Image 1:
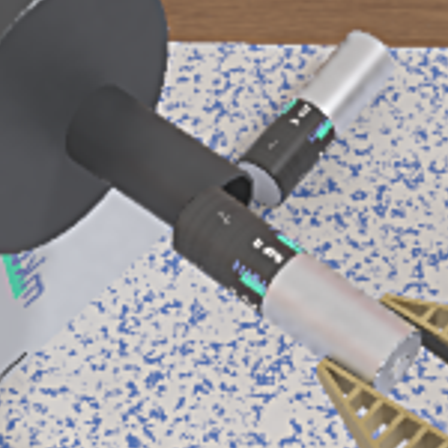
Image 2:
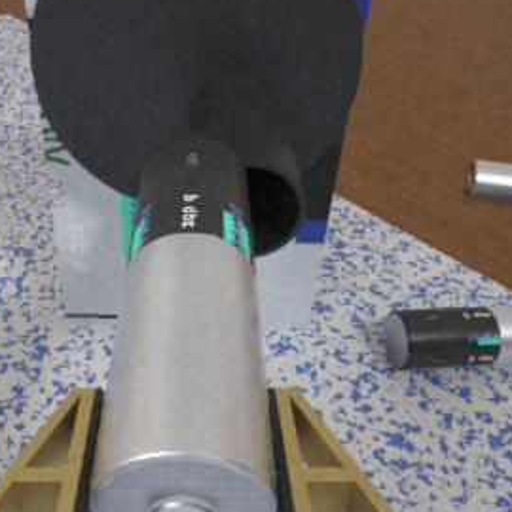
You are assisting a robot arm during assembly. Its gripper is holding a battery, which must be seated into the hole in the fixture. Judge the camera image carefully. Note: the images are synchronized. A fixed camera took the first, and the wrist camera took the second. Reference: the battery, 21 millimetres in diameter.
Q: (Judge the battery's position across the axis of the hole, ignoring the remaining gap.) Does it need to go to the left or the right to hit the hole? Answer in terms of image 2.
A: right

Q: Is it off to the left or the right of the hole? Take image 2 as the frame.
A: left

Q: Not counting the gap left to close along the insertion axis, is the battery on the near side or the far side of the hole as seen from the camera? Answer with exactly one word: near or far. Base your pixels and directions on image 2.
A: near

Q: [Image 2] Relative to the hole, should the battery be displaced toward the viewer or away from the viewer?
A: Away from the viewer

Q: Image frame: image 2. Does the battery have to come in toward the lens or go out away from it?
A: out
